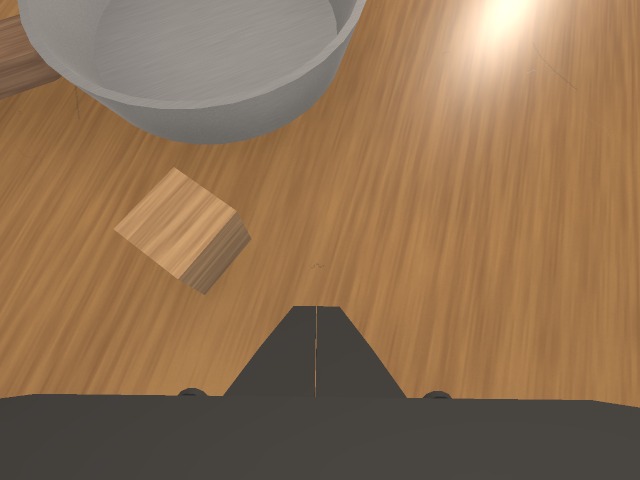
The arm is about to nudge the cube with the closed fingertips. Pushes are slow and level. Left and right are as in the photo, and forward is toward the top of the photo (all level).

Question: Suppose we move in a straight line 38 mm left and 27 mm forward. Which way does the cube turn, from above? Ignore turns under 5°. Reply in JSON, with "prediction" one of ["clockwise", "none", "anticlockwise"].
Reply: {"prediction": "none"}

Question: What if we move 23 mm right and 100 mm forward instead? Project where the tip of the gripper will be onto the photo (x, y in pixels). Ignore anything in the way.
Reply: (374, 72)

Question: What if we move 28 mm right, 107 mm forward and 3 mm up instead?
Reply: (385, 52)

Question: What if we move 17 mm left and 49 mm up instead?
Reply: (224, 297)

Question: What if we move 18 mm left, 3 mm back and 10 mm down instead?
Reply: (263, 336)

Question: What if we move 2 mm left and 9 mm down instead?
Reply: (310, 326)
